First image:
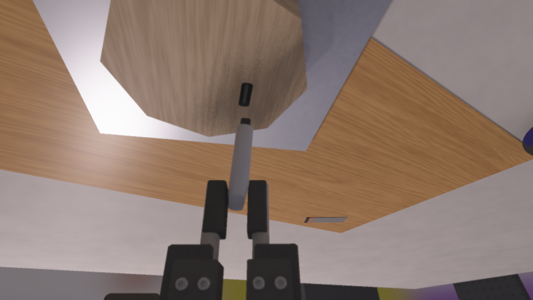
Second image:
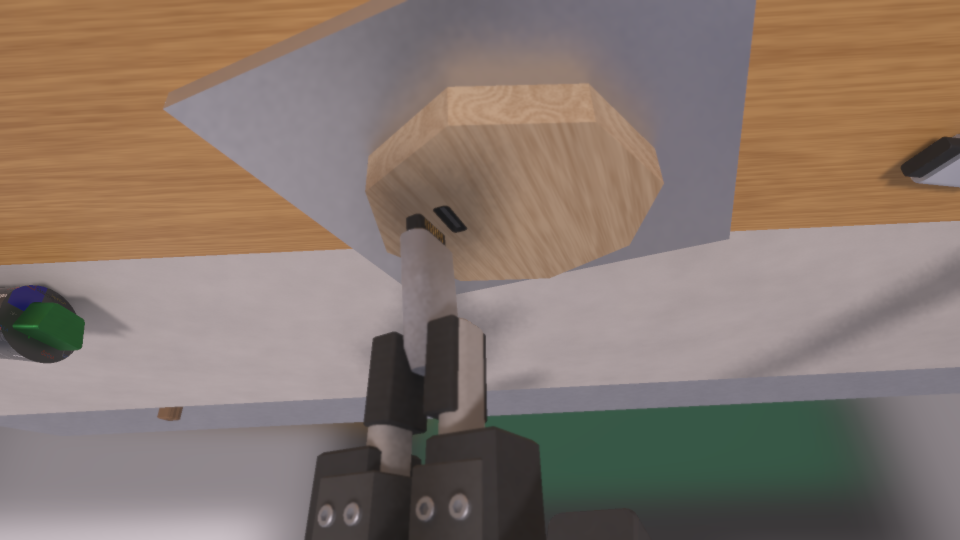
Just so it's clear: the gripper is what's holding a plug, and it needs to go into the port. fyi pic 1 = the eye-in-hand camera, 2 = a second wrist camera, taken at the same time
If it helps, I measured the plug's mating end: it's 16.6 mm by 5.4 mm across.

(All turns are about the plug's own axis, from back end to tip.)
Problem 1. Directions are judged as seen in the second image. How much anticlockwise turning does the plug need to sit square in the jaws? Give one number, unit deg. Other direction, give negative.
8
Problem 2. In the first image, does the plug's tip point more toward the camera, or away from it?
Away
